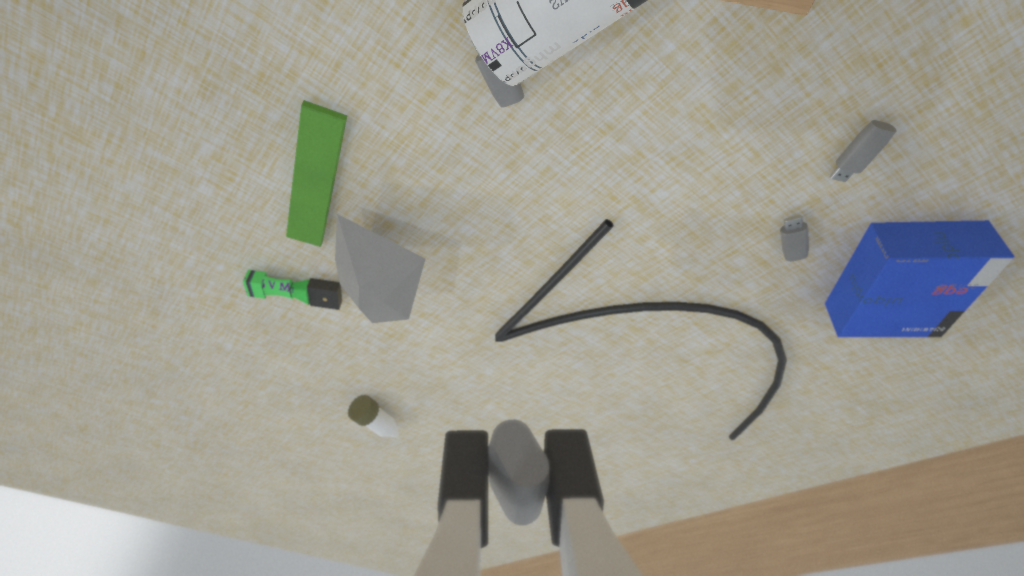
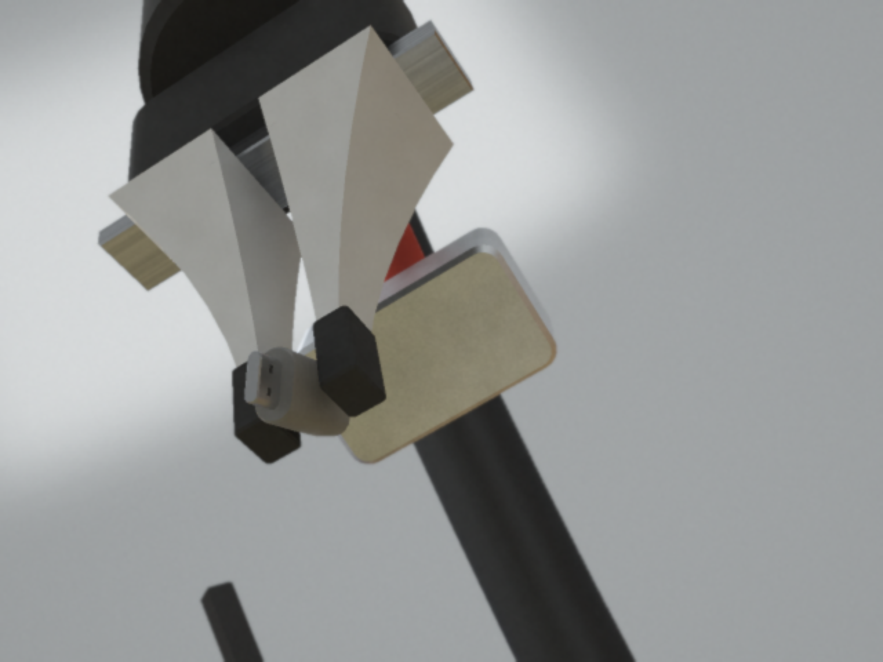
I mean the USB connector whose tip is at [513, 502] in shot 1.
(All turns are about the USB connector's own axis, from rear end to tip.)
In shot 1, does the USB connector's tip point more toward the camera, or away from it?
away

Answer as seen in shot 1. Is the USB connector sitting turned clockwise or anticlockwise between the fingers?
anticlockwise
